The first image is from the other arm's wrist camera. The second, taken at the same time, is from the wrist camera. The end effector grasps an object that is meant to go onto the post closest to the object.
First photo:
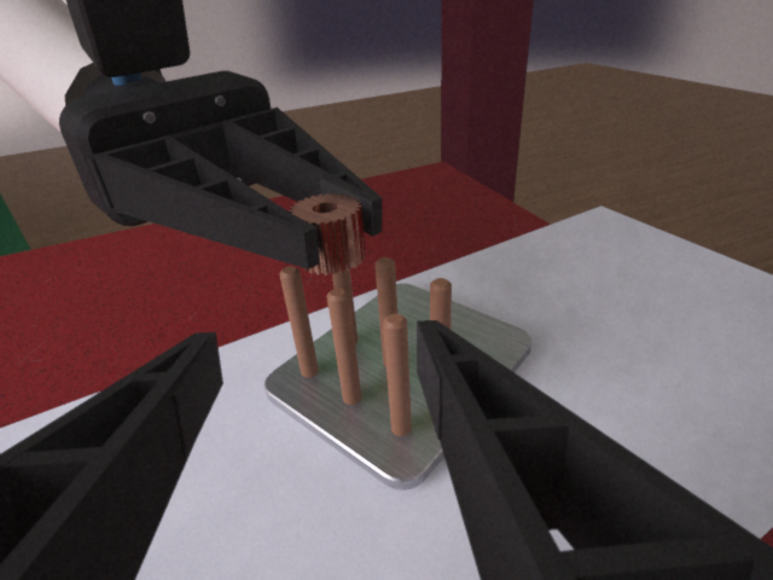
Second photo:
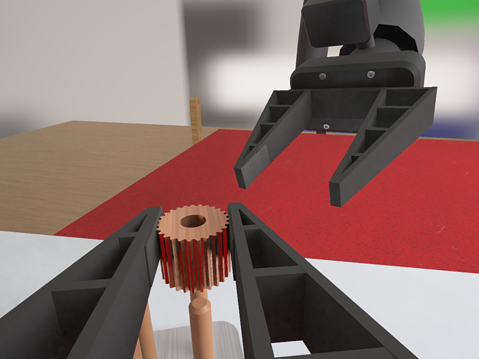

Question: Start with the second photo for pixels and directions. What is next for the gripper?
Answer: It's lined up and straight, so push it straight on.
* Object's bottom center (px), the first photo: (332,257)
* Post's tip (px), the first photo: (337,292)
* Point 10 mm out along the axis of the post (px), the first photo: (334,271)
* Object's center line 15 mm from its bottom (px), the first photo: (327,221)
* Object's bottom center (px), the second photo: (196,268)
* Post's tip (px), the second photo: (199,302)
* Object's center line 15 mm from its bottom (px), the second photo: (194,234)
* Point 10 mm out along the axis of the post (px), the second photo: (197,282)
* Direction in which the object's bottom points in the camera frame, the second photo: [0.02, 0.93, 0.37]
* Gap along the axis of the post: 16.4 mm
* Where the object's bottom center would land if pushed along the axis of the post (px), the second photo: (199,302)
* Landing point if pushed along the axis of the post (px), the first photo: (337,292)
